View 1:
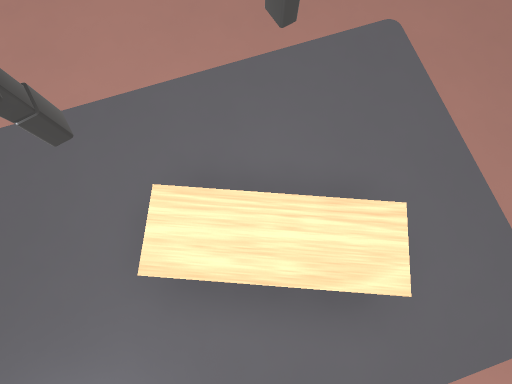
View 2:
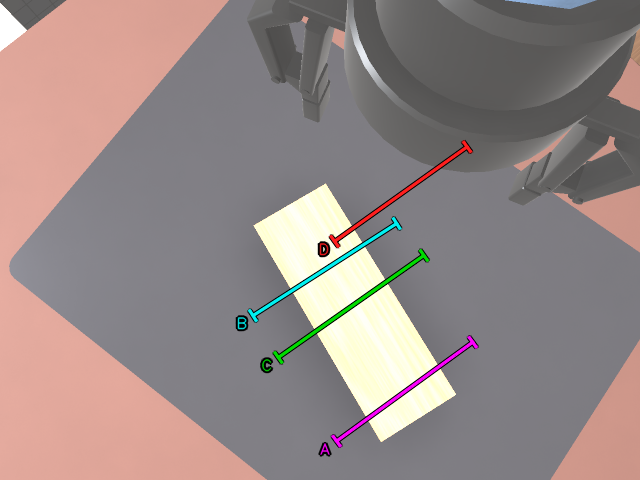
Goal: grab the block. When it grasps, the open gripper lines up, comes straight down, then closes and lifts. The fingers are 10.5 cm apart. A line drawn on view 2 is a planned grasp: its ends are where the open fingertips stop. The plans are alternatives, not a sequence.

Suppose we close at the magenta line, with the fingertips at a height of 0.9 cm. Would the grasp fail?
No

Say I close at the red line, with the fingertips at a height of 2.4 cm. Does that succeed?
No
